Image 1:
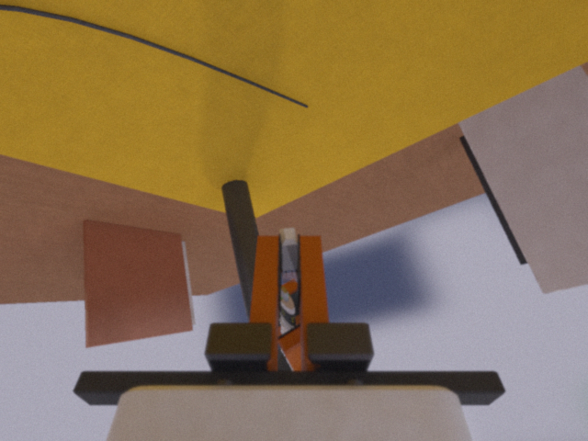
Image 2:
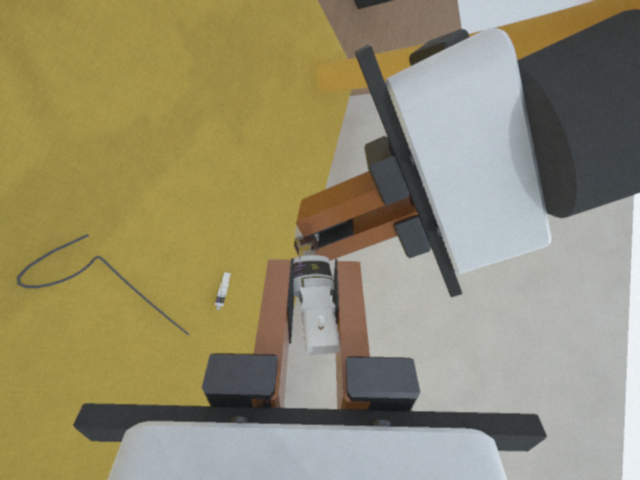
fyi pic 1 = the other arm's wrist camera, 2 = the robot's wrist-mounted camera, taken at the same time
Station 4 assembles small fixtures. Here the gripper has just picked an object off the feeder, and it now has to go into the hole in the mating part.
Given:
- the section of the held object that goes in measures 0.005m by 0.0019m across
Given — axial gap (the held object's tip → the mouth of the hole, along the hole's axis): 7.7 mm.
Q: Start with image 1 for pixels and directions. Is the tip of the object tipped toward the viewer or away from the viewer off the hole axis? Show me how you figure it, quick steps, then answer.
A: Tip at (284, 289)
20 mm back along its center line: (287, 318)
If it were straight, that would be at (284, 315)
The difference has a component of 3.4 px toward the viewer
At about 1.85 px/mm, that's 3.4 / 1.85 = 1.8 mm
Its rear end leans asin(1.8 / 20) = 5° that way, so its tip points away from the viewer
Answer: Away
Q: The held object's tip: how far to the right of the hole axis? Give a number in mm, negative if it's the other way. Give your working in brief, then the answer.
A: Tip at (284, 289), hole at (288, 273)
Gap along the axis ≈ 7.7 mm
Pushed straight in, it lands at (283, 278)
Its miss has a component of 5.2 px to the left
Scale that way ≈ 2.33 px/mm
Offset = 5.2 / 2.33 = 2.2 mm
Answer: -2.2
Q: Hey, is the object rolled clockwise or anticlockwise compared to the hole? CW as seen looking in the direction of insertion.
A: Clockwise
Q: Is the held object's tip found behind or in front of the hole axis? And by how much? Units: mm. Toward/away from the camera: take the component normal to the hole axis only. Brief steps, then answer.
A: Image 1: tip at (284, 289), hole at (288, 273)
Image 2: tip at (308, 252), hole at (306, 248)
Let g be the gap along the axis, d the offset away from image 1's camera, and s the offset to the right in image 1
s ≈ -2.2 mm
In image 1 it looks 6.8 mm out along the axis: 0.64 g - 0.77 d - 0.01 s = 6.8
In image 2 it looks 1.5 mm out along the axis: 0.54 g + 0.41 d + 0.74 s = 1.5
Solving: g = 7.6 mm, d = -2.4 mm
Answer: 2.4 mm in front
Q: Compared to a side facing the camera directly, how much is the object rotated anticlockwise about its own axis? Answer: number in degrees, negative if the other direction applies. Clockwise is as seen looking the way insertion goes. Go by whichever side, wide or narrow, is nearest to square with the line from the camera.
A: -21
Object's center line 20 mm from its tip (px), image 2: (313, 284)
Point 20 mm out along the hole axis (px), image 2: (304, 276)
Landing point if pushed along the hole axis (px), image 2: (309, 242)
